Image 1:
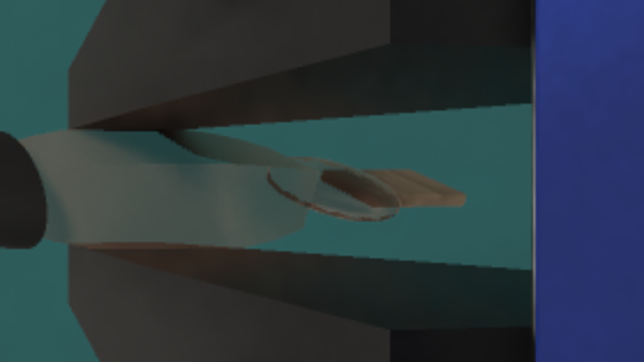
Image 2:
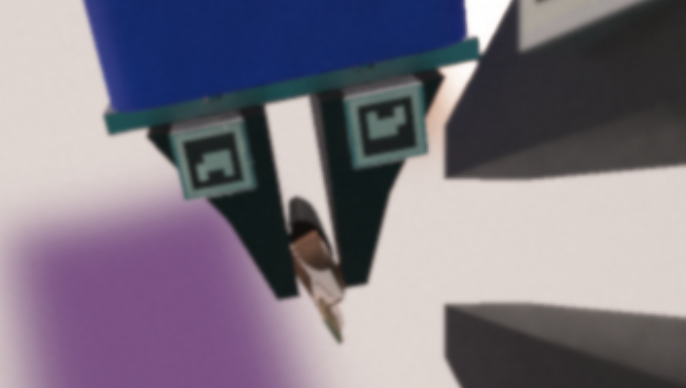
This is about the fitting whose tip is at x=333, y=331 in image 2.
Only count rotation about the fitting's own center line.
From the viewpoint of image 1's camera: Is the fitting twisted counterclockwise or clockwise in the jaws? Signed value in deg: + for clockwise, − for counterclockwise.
21
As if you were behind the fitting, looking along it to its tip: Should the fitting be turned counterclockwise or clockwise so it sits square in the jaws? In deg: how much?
21 deg counterclockwise
